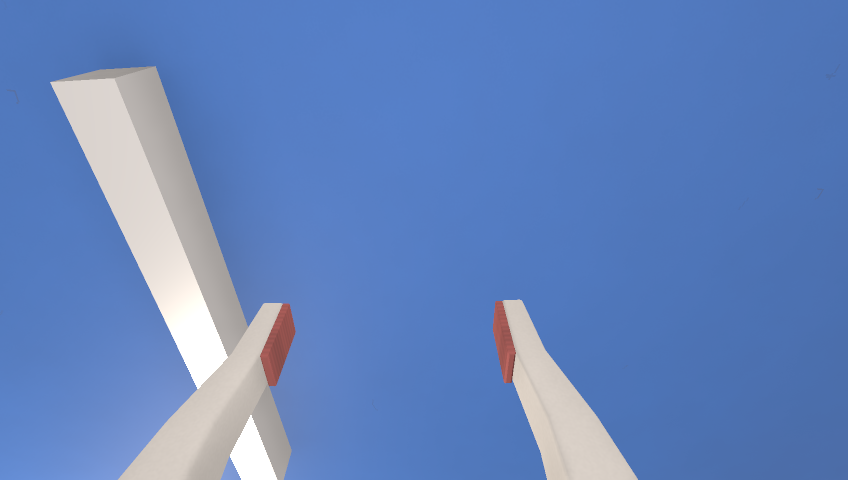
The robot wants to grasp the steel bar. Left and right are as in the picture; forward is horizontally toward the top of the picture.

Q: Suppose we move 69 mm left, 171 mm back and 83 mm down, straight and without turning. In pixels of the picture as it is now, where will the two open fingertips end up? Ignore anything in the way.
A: [262, 427] and [355, 426]

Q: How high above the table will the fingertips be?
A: -17 mm

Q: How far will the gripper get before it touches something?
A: About 116 mm
